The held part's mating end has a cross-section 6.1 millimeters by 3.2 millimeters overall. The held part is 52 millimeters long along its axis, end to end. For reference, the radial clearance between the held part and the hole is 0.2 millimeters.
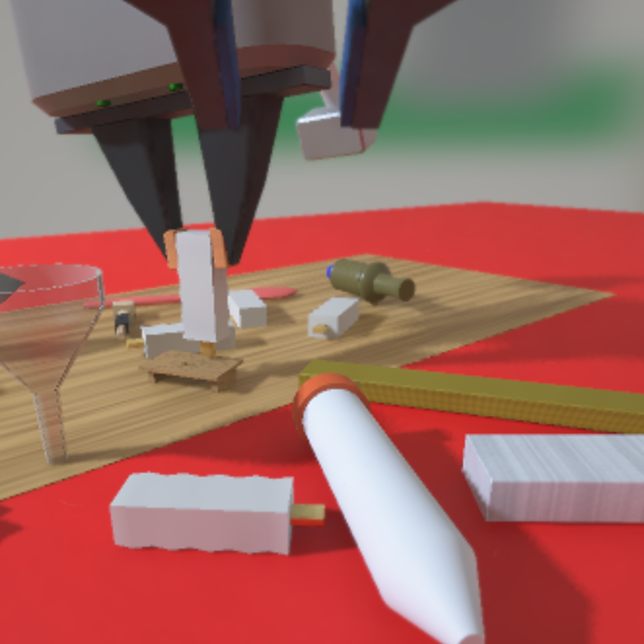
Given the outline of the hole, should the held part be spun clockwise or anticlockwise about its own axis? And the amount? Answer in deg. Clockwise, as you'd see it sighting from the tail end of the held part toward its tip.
Can't tell exactly from this view: somewhere between 45° clockwise and 19° anticlockwise. I'd look again from closer, or from another side.

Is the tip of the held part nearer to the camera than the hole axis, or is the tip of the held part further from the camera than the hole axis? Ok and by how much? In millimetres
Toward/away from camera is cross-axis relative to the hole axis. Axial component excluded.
Can't tell exactly from this view: probably between 2.0 mm further and 13.0 mm further. A closer look or another angle would help.

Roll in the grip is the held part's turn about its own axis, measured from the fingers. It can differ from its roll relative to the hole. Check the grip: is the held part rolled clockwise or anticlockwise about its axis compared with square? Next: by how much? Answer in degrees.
Unclear from this view: probably between 14° clockwise and 50° anticlockwise. I'd look again from closer, or from another side.

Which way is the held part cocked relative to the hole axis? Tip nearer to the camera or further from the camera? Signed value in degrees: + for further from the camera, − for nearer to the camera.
0

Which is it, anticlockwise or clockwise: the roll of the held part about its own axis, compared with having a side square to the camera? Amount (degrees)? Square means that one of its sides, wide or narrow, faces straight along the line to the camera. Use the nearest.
Unclear from this view: probably between 82° clockwise and 18° clockwise. A closer look or another angle would help.
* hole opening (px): (188, 364)
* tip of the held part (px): (208, 355)
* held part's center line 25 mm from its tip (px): (204, 298)
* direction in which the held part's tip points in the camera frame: [0.01, 0.94, 0.35]
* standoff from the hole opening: 1.8 mm
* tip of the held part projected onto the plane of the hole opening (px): (208, 359)
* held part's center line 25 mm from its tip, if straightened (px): (204, 298)
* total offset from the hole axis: 9.8 mm
